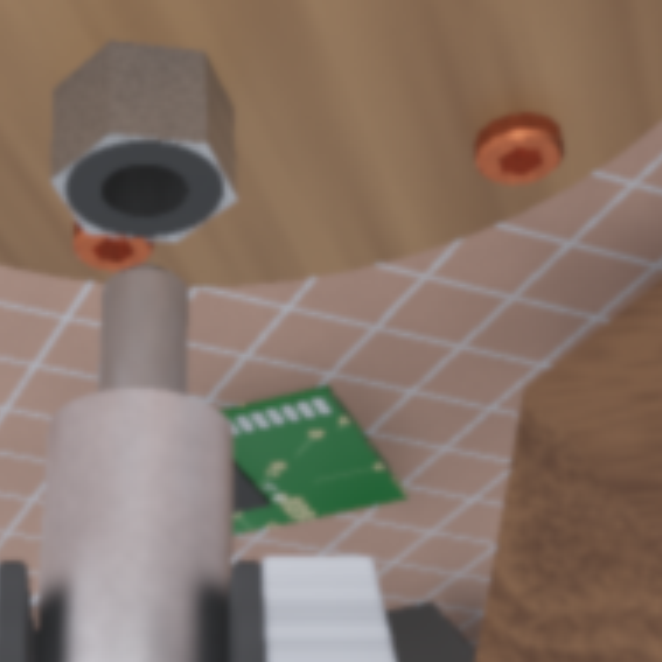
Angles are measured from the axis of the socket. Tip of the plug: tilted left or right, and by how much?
Right by 2°

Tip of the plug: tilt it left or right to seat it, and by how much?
Left by 2°

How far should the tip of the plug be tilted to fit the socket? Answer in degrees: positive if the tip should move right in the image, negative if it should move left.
-2°

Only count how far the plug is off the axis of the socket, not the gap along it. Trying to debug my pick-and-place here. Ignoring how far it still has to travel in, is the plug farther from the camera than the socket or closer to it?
Closer

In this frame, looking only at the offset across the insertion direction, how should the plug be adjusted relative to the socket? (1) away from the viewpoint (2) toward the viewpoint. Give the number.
1

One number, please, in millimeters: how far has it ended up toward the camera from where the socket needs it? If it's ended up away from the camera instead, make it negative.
+5.5 mm
